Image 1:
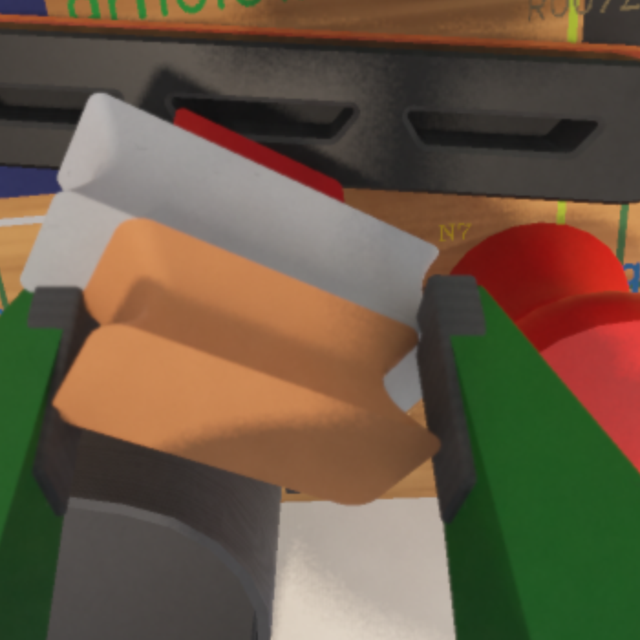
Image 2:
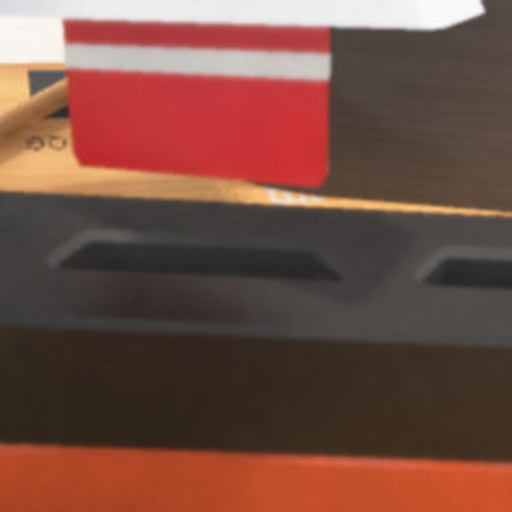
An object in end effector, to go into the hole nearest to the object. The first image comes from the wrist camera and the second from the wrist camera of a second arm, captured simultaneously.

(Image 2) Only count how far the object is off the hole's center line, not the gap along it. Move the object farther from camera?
No

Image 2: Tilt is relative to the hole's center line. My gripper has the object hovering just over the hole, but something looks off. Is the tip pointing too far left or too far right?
Too far right.

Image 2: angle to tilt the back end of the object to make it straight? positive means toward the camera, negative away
+20.7°
